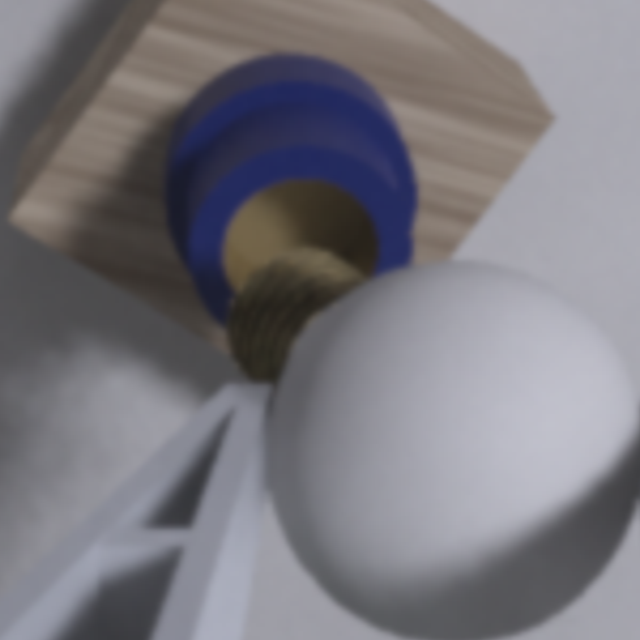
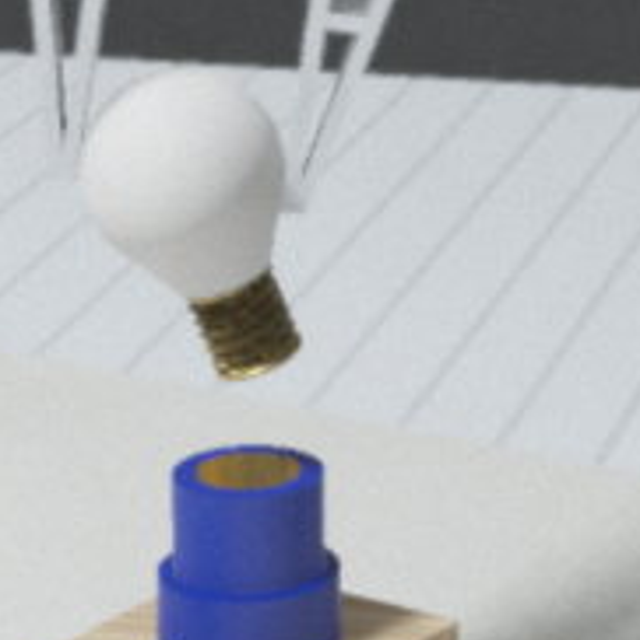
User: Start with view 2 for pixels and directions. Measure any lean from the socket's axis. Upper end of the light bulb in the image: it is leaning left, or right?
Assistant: left

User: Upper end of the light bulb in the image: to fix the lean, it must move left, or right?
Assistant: right

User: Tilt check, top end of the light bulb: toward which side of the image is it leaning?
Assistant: Left

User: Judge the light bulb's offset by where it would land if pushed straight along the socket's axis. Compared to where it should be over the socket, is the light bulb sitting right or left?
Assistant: right

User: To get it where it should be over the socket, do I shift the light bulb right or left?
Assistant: left
